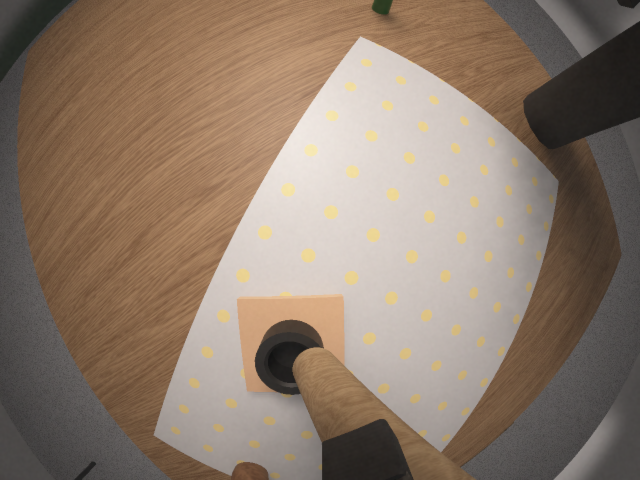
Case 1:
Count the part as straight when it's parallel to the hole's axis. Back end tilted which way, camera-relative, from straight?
Toward the camera.
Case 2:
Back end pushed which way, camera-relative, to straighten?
Away from the camera.
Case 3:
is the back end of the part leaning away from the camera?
no
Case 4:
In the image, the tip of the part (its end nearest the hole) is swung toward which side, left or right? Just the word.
left
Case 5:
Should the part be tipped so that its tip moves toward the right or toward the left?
Its tip should move toward the right.
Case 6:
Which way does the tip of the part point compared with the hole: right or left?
Left
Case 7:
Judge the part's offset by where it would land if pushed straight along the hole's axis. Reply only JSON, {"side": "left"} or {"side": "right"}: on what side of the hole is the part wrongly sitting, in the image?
{"side": "right"}
